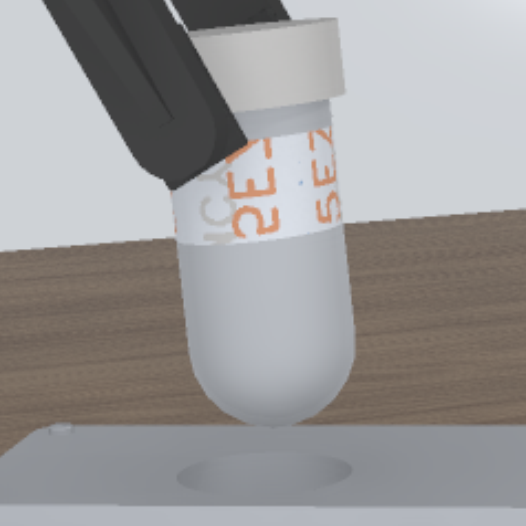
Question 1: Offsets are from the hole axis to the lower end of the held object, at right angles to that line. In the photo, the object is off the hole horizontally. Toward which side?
The right side
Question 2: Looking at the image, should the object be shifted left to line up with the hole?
Yes
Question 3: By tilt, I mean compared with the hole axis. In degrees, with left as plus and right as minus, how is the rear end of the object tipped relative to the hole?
+4°
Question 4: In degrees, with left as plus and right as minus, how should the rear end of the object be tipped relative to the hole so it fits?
-4°
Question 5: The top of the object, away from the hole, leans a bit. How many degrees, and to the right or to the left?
4° to the left
